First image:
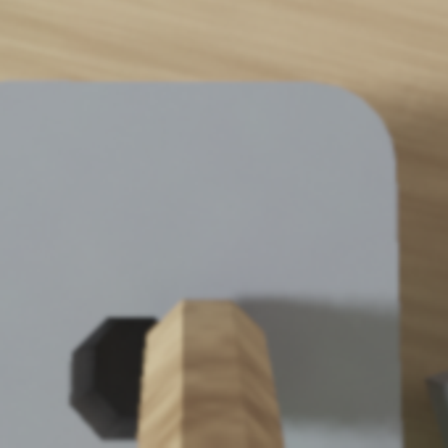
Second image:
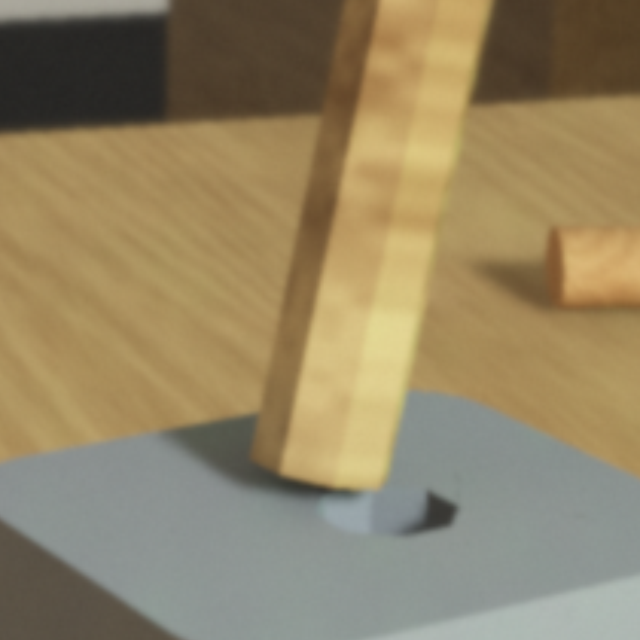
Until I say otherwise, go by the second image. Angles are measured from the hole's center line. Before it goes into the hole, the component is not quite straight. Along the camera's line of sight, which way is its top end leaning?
Away from the camera

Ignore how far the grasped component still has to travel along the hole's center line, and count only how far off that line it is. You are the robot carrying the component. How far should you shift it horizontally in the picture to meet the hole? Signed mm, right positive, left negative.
+6.1 mm

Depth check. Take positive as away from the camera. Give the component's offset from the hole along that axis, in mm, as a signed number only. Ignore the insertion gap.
+5.3

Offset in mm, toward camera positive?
-5.3 mm

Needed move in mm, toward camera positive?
5.3 mm

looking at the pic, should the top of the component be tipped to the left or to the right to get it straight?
left

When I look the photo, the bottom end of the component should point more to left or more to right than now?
right
